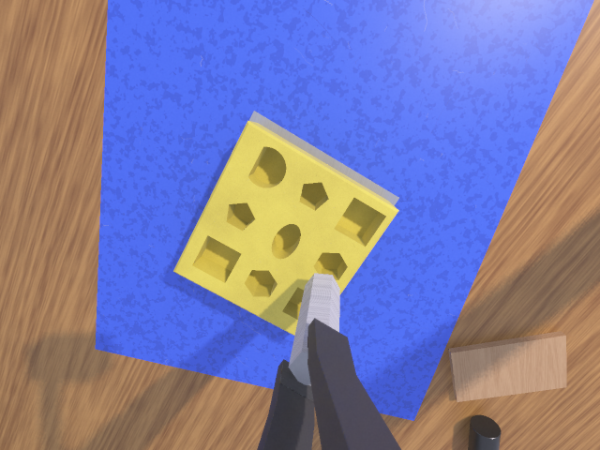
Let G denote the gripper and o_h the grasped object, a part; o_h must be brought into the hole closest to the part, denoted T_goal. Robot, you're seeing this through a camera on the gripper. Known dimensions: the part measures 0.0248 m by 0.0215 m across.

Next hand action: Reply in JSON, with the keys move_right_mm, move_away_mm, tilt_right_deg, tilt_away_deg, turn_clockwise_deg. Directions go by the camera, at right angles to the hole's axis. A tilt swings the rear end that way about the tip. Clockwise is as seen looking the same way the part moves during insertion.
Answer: {"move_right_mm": 6.8, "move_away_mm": -7.8, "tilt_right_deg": 5, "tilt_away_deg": -6, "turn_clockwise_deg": -2}
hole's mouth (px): [330, 266]
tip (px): [322, 287]
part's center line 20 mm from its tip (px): [320, 304]
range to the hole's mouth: 23.2 cm
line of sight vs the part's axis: 34°
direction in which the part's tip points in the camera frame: [0.13, -0.38, 0.91]
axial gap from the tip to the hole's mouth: 16.6 mm
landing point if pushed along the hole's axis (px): [322, 276]
